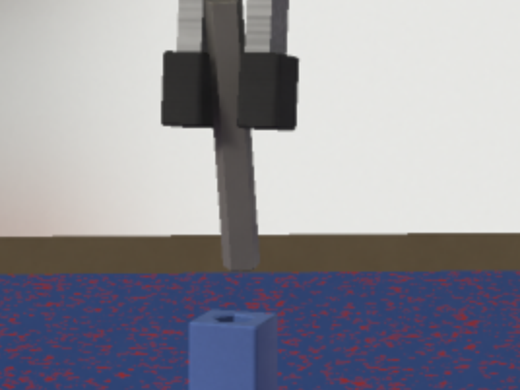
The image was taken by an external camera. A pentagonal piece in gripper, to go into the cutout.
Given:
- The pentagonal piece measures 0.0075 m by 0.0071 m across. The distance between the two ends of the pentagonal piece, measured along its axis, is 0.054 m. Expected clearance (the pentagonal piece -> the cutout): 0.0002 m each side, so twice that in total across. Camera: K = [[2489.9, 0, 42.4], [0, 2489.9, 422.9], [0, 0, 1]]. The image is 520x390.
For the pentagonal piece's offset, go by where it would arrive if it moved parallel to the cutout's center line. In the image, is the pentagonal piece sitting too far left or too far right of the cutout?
Right

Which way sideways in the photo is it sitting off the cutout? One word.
right

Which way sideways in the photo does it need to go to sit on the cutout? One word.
left

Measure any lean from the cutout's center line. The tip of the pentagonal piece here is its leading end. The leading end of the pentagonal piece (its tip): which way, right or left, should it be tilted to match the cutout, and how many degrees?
Left, 4°

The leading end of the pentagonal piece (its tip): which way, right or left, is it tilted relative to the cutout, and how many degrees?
Right, 4°

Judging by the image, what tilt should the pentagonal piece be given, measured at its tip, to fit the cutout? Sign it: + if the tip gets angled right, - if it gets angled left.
-4°

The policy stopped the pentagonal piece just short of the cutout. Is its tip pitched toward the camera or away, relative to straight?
Its tip is pitched away from the camera.

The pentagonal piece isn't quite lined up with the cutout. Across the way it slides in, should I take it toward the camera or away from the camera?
toward

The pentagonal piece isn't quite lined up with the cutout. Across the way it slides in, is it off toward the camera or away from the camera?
away

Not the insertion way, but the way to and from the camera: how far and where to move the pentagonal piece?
3.7 mm closer to the camera
